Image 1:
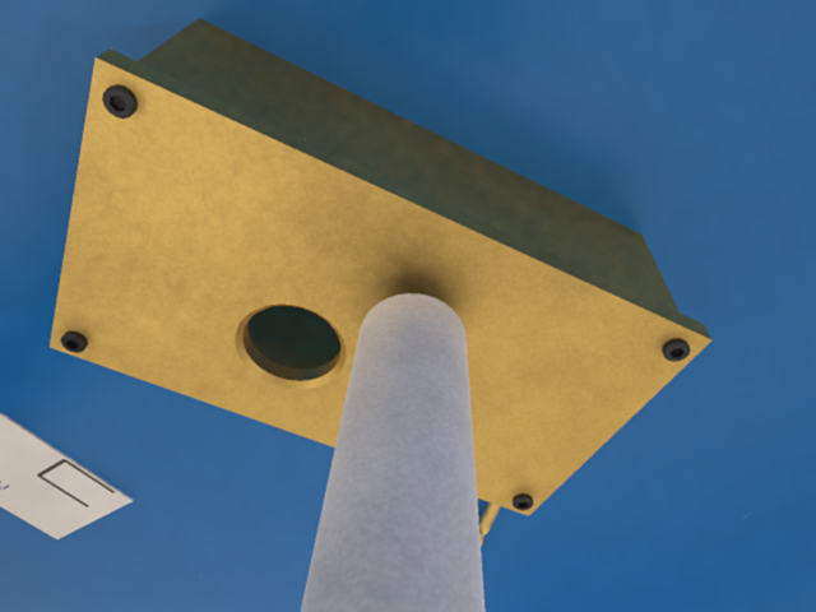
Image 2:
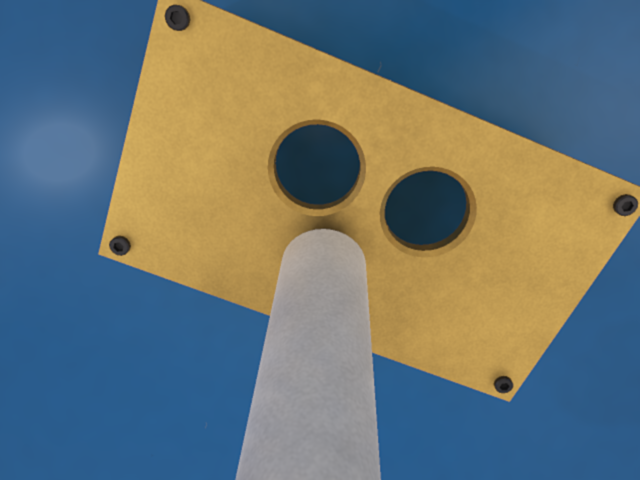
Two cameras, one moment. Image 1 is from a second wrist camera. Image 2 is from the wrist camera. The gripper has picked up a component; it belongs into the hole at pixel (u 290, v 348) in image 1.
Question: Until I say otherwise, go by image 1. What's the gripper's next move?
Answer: Swing the component's rear end 7 degrees to the far side, pivoting on its leading end. Move the component 26 mm left and 16 mm to the far side. Then push it straight in.
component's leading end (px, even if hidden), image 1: [412, 335]
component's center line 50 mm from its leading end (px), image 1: [399, 523]
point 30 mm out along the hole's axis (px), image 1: [258, 450]
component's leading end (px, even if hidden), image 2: [323, 262]
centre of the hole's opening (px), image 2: [427, 213]
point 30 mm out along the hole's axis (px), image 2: [450, 260]
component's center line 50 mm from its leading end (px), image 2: [313, 409]
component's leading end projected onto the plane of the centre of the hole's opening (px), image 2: [324, 253]
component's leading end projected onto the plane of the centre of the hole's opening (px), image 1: [414, 318]
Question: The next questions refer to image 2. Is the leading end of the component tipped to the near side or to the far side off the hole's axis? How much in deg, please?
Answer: near side, 7 degrees
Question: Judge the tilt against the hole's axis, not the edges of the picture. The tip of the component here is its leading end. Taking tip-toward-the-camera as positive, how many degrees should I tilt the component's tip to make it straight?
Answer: -7 degrees
